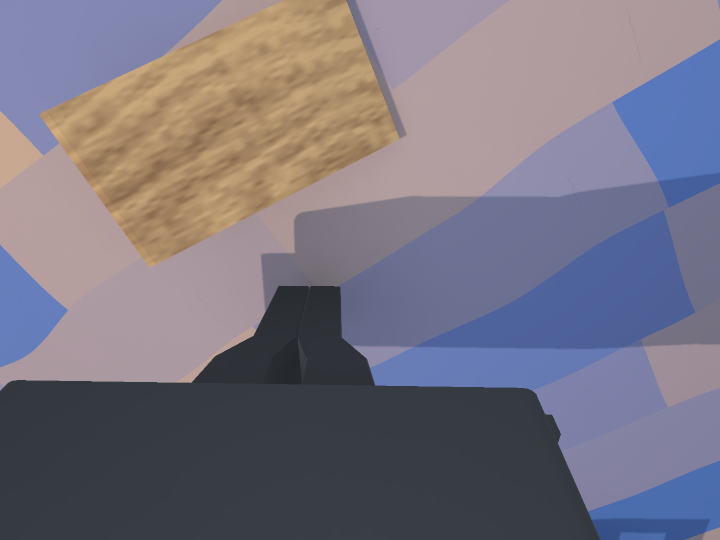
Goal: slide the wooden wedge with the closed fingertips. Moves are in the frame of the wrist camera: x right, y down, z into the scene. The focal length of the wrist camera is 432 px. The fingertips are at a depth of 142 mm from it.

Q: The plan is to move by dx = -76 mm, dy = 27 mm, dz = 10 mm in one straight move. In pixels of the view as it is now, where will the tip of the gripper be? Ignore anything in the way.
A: [98, 388]

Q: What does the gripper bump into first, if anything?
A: Nothing
